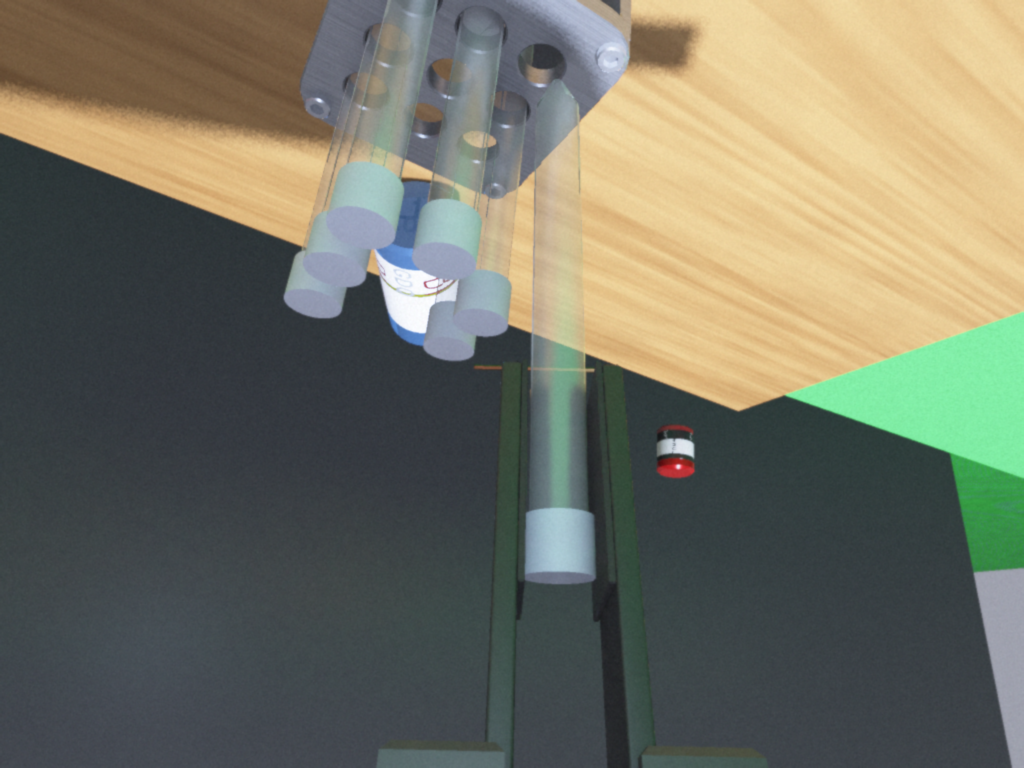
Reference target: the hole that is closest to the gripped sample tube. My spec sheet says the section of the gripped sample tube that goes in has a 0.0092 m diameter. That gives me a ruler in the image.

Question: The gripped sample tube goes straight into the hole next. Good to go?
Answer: No. Swing the gripped sample tube's rear end 4 degrees left, pivoting on its tip. Move the gripped sample tube 3.8 mm left and 1.1 mm towards the camera. Then slide it straight in.

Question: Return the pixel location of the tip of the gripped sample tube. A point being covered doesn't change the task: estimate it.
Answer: [557, 83]

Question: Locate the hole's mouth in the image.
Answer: [541, 65]

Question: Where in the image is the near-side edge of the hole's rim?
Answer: [542, 45]

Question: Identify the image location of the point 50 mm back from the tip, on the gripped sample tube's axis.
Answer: [557, 274]

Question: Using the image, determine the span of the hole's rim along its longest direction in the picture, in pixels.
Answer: 47 px

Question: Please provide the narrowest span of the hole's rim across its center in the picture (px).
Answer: 40 px

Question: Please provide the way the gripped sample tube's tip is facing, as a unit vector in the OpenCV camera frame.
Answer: [0.02, -0.90, 0.44]

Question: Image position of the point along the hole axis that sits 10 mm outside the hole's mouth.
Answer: [537, 99]

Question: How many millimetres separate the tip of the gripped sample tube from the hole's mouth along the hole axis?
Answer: 3.5 mm

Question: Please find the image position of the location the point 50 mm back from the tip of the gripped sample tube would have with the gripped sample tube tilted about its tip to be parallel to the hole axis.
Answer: [540, 277]

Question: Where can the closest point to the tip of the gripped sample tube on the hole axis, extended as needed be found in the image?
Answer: [540, 77]

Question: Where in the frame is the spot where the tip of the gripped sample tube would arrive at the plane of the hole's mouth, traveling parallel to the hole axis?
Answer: [558, 71]
